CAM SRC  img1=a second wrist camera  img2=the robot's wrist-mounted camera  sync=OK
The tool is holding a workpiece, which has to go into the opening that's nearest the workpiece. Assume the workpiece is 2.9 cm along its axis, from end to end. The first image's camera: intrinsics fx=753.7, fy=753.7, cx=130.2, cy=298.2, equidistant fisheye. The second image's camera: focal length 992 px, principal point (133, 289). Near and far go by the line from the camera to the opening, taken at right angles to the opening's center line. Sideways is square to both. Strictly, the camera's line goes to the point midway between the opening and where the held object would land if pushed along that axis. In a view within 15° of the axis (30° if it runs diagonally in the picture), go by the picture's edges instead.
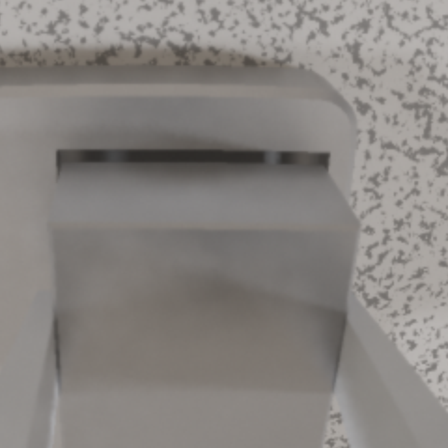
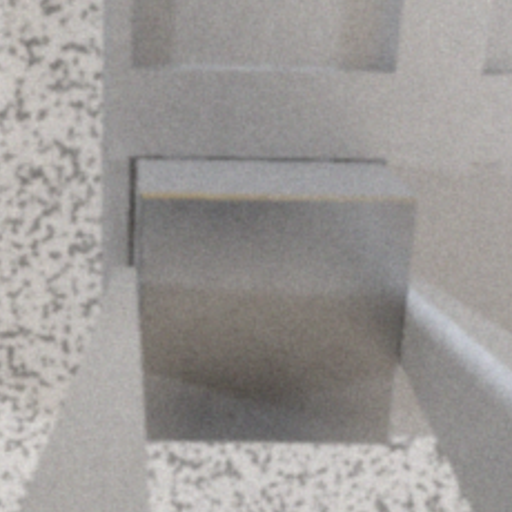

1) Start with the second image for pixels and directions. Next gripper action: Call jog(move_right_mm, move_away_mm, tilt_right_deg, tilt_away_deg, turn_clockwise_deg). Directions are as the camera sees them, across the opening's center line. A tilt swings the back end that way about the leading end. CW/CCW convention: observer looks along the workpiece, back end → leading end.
jog(-0.4, 0.8, 0, 0, 0)
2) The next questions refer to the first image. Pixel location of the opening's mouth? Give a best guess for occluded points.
(190, 272)
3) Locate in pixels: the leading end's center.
(190, 276)
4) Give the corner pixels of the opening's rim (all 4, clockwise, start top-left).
(55, 149), (330, 152), (302, 375), (67, 376)
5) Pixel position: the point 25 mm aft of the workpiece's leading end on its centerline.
(199, 345)
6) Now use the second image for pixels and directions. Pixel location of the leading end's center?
(251, 275)
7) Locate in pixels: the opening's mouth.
(250, 279)
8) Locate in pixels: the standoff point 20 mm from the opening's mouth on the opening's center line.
(263, 313)
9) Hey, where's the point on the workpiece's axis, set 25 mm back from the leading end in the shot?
(268, 319)
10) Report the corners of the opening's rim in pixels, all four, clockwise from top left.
(129, 155), (386, 159), (361, 392), (125, 389)
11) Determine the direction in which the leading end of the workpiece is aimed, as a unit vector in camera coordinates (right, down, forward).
[-0.01, -0.34, 0.94]
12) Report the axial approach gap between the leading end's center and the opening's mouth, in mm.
0.1 mm
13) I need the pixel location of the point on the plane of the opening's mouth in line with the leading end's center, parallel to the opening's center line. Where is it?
(251, 275)
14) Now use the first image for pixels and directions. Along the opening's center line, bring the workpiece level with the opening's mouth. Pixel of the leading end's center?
(190, 276)
